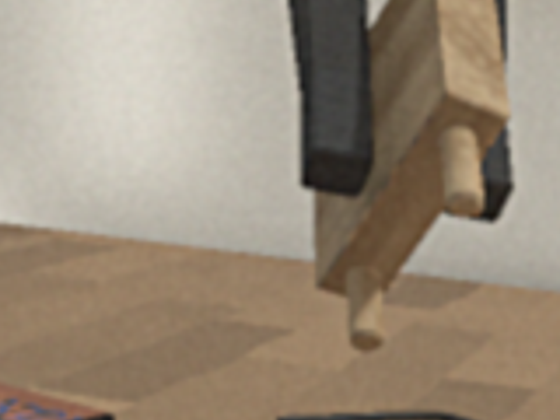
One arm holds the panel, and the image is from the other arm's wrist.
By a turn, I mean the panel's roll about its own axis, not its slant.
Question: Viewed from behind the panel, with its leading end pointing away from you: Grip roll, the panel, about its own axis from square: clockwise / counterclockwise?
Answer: Counterclockwise

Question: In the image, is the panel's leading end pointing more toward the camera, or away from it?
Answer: Toward
